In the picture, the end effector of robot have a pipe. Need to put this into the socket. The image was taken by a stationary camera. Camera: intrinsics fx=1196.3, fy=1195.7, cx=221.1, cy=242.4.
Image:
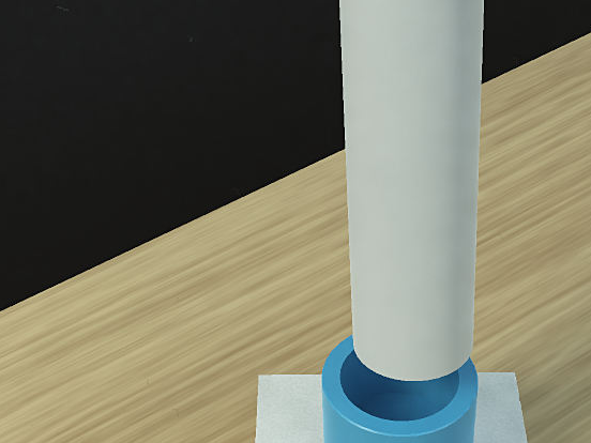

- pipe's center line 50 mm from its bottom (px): (412, 190)
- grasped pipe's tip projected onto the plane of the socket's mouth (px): (411, 371)
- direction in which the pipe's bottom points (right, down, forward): [0.09, 0.82, 0.56]
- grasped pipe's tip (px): (412, 342)
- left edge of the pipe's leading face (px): (353, 340)
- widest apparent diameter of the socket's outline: 119 px
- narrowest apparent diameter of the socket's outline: 85 px
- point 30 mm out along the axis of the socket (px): (401, 298)
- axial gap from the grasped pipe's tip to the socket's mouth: 11.9 mm
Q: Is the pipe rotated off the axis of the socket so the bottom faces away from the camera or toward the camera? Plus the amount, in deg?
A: toward, 5.0°
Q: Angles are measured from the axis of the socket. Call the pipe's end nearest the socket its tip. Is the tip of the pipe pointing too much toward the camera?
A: Yes
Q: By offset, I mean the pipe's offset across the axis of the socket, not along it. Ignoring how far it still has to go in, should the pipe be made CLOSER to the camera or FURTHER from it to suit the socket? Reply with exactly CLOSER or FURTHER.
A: CLOSER
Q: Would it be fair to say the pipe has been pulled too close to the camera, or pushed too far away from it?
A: pushed
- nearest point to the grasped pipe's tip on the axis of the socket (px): (399, 346)
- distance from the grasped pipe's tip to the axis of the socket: 4.1 mm
